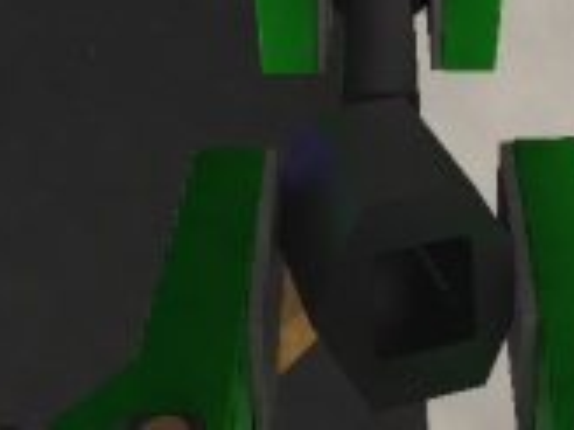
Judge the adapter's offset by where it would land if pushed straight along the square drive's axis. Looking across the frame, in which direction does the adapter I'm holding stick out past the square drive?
To the left.
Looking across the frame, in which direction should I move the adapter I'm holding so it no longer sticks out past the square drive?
To the right.
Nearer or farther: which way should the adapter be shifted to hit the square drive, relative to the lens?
Farther
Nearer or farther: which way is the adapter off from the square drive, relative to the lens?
Nearer
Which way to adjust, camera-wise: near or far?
Far.
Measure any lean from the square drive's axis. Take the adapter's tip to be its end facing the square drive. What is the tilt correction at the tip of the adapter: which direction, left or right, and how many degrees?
Right, 15°
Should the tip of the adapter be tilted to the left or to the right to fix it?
The tip should be tilted to the right.
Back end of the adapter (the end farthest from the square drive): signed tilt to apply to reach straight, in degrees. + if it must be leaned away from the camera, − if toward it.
16°
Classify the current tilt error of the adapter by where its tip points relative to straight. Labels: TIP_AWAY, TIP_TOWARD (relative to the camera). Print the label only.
TIP_AWAY
